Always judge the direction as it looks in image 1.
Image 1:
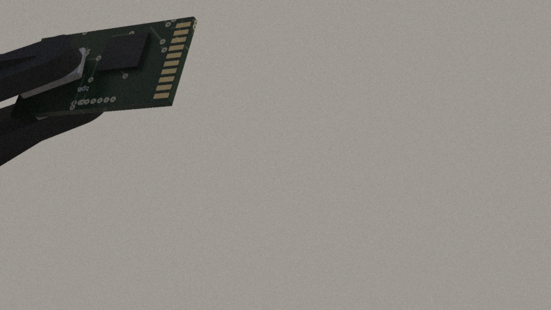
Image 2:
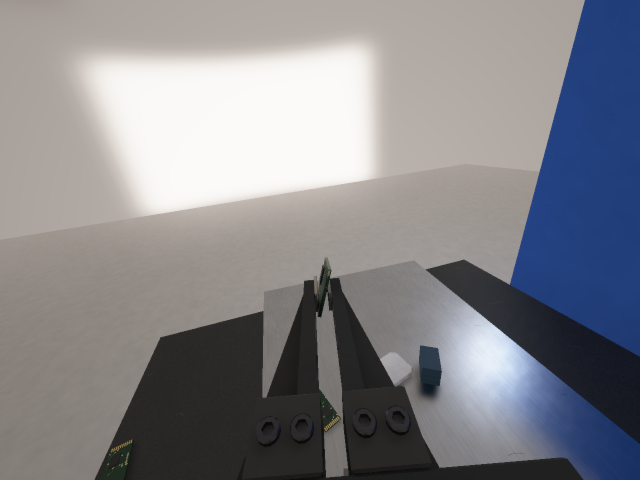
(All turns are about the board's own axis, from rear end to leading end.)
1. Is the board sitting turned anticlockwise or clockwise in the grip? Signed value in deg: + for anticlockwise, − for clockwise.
17
